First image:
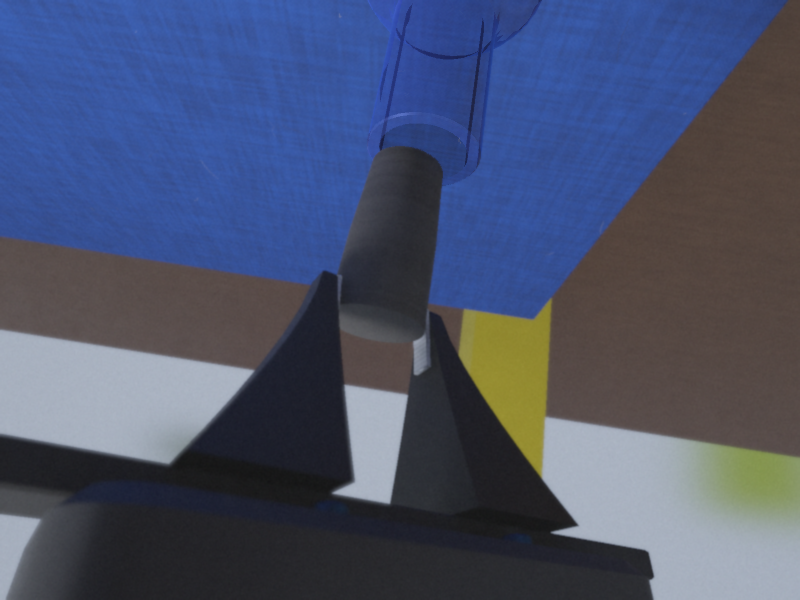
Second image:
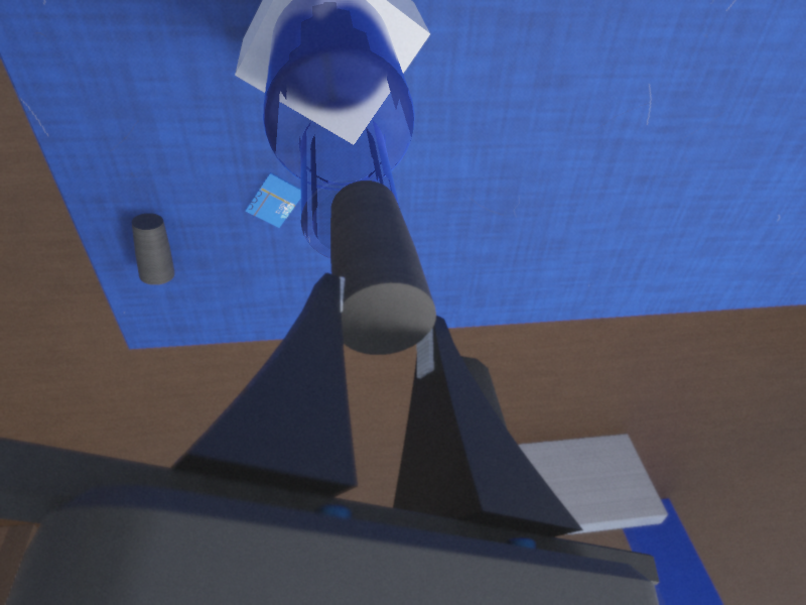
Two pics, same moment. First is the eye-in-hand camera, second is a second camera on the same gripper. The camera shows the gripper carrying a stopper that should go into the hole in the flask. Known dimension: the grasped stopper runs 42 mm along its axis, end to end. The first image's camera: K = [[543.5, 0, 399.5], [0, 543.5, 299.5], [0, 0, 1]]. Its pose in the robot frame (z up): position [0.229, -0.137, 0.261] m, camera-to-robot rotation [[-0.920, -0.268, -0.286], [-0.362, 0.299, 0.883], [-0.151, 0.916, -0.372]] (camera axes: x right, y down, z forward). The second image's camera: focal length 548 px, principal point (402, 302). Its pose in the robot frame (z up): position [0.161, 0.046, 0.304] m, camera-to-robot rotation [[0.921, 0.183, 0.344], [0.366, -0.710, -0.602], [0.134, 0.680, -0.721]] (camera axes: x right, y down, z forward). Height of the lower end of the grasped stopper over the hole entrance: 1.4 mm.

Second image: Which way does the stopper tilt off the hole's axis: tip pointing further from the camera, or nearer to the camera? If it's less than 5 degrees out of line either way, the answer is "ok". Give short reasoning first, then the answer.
Tip at (364, 209)
30 mm back along its center line: (378, 284)
If it were straight, that would be at (375, 283)
The difference has a component of 2.0 px further from the camera
At about 3.3 px/mm, that's 2.0 / 3.3 = 0.6 mm
Its rear end leans asin(0.6 / 30) = 1° that way, so its tip points nearer to the camera
Answer: ok
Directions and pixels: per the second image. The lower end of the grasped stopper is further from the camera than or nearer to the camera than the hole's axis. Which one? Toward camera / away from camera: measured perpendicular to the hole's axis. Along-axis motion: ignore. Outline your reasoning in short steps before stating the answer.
The second image: tip at (364, 209), hole at (351, 223)
The first image: tip at (407, 169), hole at (423, 153)
Let g be the gap along the axis, d the offset away from the second image's camera, and s the offset to the right in the second image
s ≈ 3.8 mm
In the second image it looks -3.3 mm out along the axis: 0.57 g + 0.82 d - 0.02 s = -3.3
In the first image it looks 4.4 mm out along the axis: 0.8 g - 0.6 d + 0.07 s = 4.4
Solving: g = 1.5 mm, d = -4.9 mm
Answer: nearer
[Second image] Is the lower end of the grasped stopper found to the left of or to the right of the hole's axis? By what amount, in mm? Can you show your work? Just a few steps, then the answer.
Tip at (364, 209), hole at (351, 223)
Gap along the axis ≈ 1.4 mm
Pushed straight in, it lands at (363, 206)
Its miss has a component of 14.0 px to the right
Scale that way ≈ 3.69 px/mm
Offset = 14.0 / 3.69 = 3.8 mm
Answer: right, 3.8 mm
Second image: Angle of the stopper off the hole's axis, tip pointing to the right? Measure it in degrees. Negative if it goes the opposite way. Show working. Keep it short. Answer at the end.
Tip at (364, 209)
30 mm back along its center line: (378, 284)
If it were straight, that would be at (375, 283)
The difference has a component of 3.3 px to the right
At about 4.4 px/mm, that's 3.3 / 4.4 = 0.7 mm
Its rear end leans asin(0.7 / 30) = 1° that way, so its tip points to the left
Answer: -1
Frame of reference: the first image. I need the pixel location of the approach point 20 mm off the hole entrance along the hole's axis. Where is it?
(411, 226)
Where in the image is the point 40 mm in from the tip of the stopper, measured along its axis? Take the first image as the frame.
(376, 317)
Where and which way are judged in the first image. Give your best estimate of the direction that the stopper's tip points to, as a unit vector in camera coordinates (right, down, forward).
[0.18, -0.90, 0.39]
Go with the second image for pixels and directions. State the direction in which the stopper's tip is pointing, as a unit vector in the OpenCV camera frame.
[-0.16, -0.69, 0.70]
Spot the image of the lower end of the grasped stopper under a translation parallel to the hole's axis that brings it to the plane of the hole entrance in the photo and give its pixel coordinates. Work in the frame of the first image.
(408, 165)
